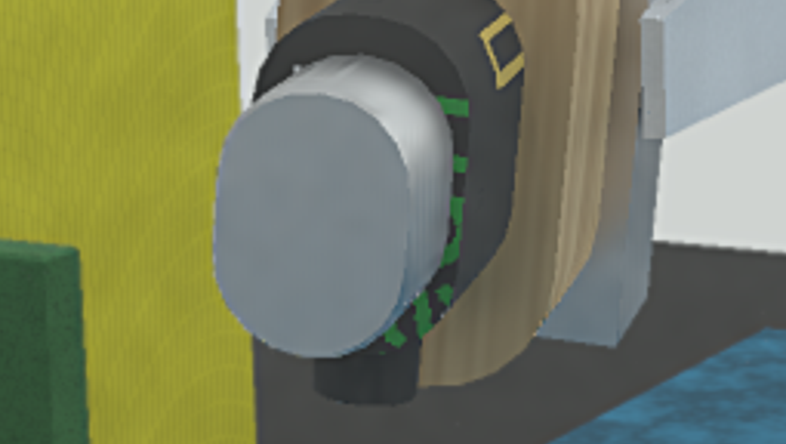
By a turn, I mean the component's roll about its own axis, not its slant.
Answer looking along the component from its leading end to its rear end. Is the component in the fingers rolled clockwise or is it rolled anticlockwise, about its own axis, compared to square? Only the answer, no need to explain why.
clockwise
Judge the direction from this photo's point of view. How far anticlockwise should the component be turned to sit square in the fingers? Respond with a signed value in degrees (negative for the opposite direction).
7
